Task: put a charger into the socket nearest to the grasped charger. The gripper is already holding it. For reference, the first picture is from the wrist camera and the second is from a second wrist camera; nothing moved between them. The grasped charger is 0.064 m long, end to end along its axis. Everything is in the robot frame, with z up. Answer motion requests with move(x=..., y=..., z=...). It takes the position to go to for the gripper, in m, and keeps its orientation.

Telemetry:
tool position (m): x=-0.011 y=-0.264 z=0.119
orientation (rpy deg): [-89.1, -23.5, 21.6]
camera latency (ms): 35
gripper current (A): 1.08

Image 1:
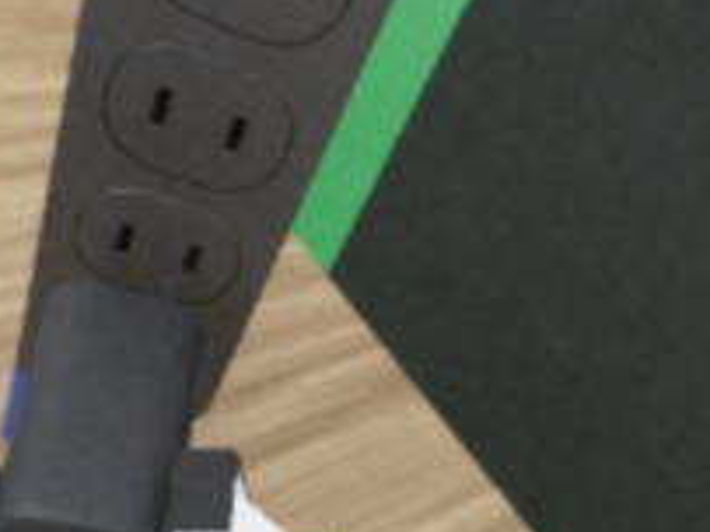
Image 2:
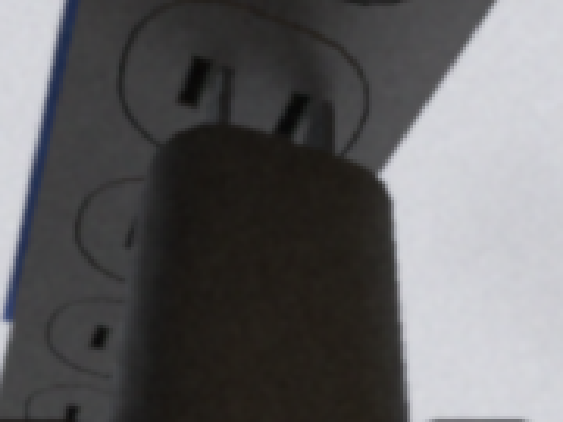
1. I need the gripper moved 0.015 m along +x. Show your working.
Now at x=-0.011 y=-0.264 z=0.119
Move by x=0.015 y=0.000 z=0.000
x: -0.011 + 0.015 = 0.004
y: -0.264 + 0.000 = -0.264
z: 0.119 + 0.000 = 0.119
Final answer: move(x=0.004, y=-0.264, z=0.119)
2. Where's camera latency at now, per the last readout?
35 ms
